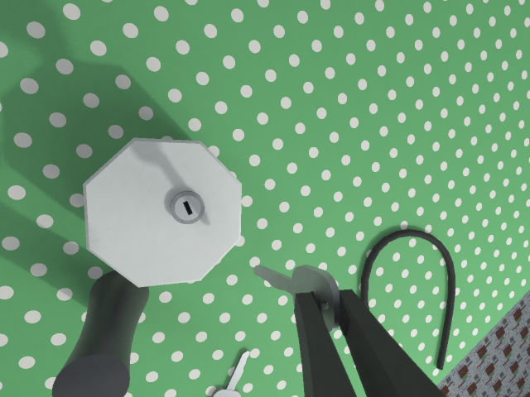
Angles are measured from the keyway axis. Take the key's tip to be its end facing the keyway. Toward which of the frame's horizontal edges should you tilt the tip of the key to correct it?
Toward the top edge
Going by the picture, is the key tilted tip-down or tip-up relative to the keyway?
tip-down
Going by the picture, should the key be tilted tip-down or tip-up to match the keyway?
tip-up
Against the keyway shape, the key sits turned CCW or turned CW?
CW
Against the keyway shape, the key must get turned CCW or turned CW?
CCW
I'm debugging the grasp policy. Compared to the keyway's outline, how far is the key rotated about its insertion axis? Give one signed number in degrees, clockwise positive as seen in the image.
19°
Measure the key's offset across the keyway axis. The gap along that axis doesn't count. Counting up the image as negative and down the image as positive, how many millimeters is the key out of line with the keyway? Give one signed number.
+31.0 mm
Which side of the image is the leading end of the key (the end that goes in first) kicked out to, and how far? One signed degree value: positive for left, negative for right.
15°
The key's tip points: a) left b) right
a
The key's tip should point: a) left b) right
b
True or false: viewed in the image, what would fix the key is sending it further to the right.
False
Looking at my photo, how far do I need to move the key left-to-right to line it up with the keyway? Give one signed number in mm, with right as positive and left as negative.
-30.4 mm
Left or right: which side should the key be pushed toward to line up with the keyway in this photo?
left
